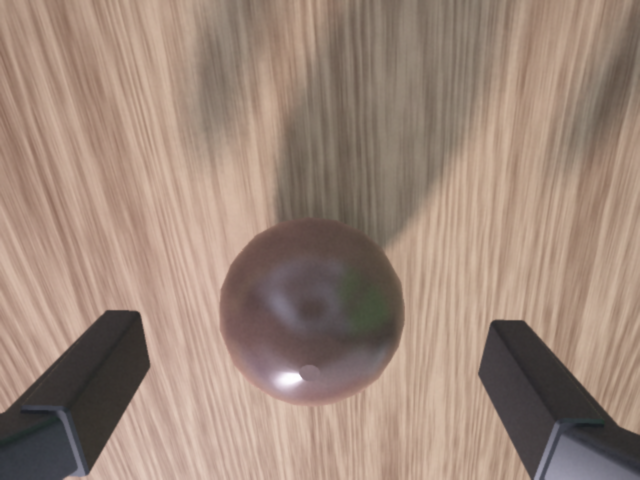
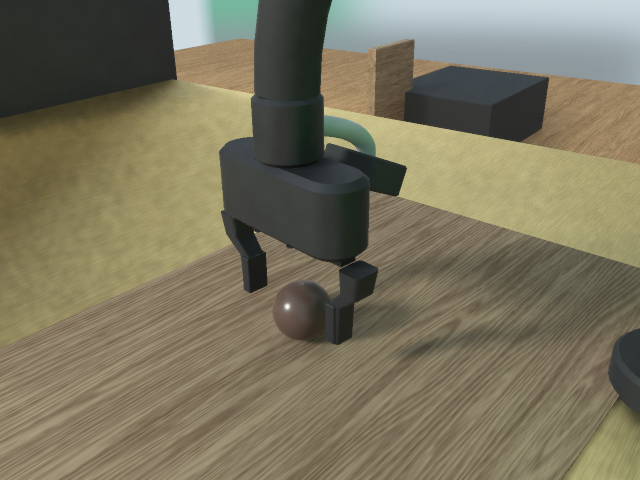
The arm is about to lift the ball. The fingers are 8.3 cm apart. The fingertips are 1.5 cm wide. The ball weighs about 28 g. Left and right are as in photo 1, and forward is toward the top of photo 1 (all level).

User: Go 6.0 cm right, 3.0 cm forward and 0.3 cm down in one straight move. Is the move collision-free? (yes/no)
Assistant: no
